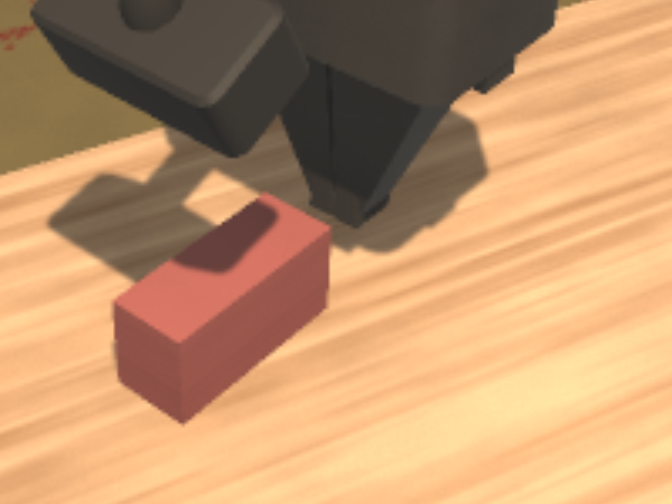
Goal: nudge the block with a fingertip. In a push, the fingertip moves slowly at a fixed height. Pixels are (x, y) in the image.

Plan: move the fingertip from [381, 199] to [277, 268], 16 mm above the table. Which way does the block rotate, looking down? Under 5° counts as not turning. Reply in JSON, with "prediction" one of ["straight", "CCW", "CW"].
{"prediction": "straight"}
